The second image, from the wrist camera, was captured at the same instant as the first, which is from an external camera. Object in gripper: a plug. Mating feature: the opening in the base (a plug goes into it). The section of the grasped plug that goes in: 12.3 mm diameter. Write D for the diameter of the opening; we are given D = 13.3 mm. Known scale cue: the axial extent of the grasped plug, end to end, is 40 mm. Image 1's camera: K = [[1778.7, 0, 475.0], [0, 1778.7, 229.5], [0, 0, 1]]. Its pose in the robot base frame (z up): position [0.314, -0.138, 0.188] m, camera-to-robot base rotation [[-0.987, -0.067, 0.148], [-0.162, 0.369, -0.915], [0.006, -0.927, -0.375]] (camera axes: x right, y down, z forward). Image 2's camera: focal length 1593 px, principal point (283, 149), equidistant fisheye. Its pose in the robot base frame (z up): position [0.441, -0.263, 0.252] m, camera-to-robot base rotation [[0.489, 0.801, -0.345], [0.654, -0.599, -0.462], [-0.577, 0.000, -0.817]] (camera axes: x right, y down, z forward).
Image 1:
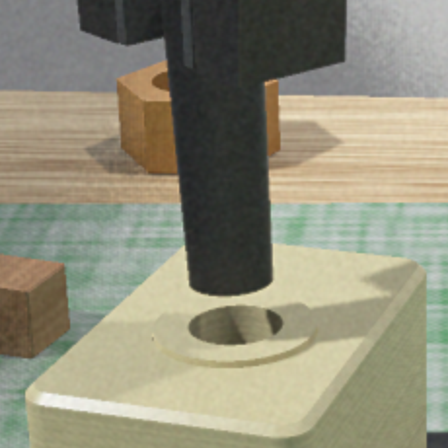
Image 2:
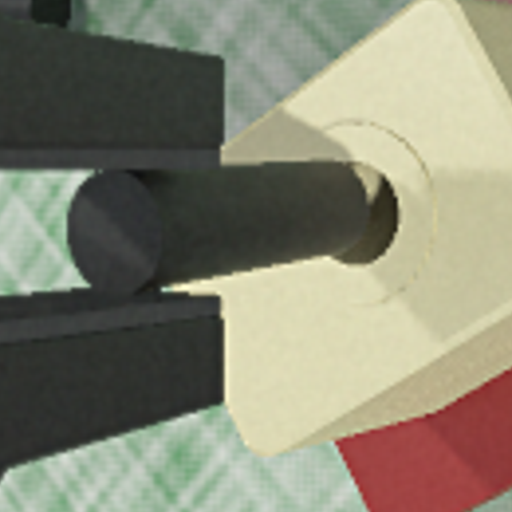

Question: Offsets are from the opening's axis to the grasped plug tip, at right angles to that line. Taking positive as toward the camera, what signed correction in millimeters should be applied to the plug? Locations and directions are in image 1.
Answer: -1.6 mm
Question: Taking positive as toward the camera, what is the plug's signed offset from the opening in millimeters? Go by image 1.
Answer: +1.6 mm
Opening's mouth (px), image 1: (235, 324)
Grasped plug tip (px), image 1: (231, 280)
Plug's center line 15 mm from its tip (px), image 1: (223, 177)
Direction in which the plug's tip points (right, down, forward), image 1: [0.02, 0.94, 0.35]
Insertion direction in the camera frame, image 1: [-0.01, 0.93, 0.38]
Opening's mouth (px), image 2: (354, 213)
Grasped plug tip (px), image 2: (329, 207)
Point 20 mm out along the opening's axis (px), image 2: (261, 219)
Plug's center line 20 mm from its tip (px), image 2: (230, 218)
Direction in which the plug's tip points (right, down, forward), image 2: [0.58, -0.04, 0.82]
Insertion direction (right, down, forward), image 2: [0.58, 0.00, 0.82]
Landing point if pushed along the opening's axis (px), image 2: (362, 205)
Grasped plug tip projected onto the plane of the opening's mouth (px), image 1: (233, 329)
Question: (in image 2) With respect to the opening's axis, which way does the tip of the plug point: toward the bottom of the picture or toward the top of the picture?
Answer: Up
